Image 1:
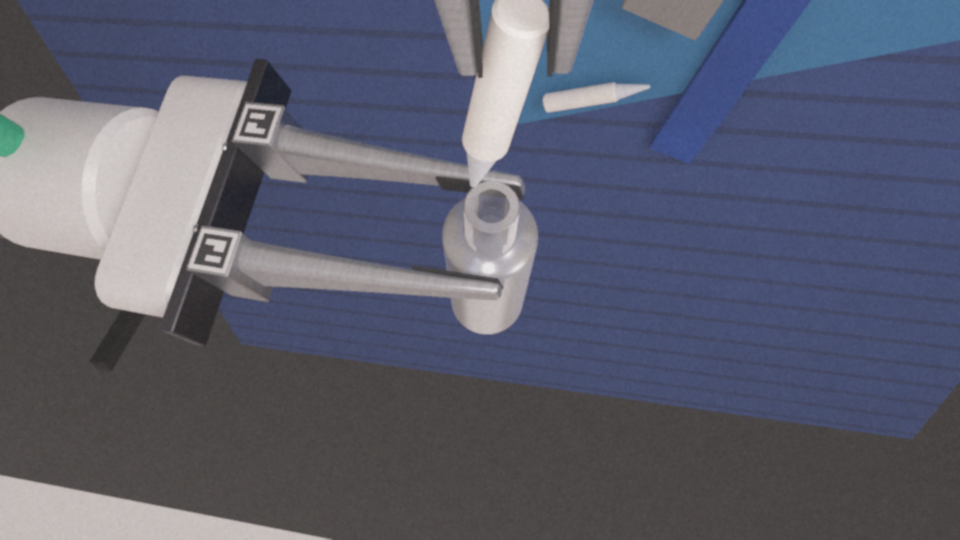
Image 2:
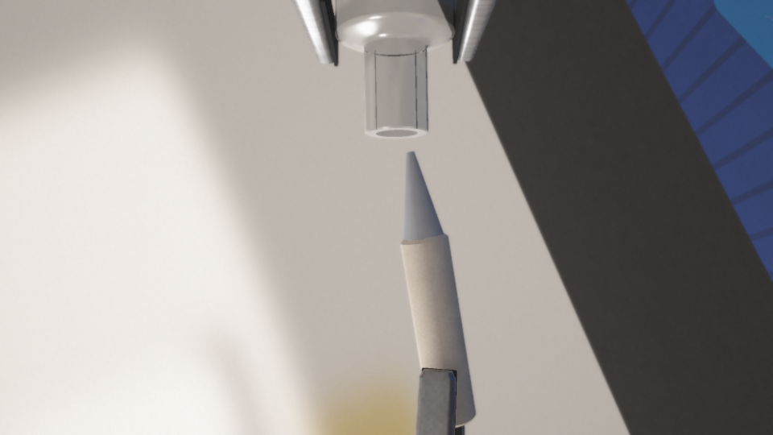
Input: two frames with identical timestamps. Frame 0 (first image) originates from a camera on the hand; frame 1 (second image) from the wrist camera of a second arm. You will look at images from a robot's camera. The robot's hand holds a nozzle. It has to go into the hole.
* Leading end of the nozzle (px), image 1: (473, 184)
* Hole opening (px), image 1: (491, 206)
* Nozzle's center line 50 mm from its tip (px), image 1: (502, 82)
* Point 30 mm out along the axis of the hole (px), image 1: (493, 165)
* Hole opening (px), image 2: (396, 133)
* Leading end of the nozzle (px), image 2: (410, 151)
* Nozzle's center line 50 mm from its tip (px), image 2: (439, 332)
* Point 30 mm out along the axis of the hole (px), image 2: (398, 241)
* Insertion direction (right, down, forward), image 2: [-0.02, -1.00, 0.03]
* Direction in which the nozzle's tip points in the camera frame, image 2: [-0.16, -0.98, -0.09]
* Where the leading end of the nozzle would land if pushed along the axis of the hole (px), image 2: (409, 128)
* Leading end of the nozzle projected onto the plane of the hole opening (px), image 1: (473, 191)

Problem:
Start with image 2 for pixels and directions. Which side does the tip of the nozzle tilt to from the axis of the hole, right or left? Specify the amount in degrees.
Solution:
Left, 8 degrees

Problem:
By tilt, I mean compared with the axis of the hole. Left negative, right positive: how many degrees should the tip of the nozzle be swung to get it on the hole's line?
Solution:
8°

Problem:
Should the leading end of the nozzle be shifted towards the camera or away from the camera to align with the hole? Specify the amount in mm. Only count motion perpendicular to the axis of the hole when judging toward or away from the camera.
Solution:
Away, 6.6 mm

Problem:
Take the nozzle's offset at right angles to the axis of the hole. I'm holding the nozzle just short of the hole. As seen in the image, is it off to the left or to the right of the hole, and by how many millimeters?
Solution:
To the right, 3.6 mm

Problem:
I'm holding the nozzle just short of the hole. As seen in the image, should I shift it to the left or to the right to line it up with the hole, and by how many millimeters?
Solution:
To the left, 3.6 mm

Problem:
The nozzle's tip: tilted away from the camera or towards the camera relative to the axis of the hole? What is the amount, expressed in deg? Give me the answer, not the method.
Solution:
Towards, 7 degrees

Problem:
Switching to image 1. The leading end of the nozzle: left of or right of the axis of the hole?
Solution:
Left

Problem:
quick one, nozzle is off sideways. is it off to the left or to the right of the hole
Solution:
to the left

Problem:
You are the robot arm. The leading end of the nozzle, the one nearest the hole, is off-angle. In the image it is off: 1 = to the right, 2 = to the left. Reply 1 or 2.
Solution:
2

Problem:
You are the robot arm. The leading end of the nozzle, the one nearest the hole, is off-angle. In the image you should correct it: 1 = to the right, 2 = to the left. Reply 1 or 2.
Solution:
1

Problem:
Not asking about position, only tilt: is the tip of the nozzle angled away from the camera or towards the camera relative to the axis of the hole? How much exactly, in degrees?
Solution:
Towards, 7 degrees

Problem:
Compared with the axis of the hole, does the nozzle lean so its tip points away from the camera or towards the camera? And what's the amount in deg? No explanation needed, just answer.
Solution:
Towards, 7 degrees
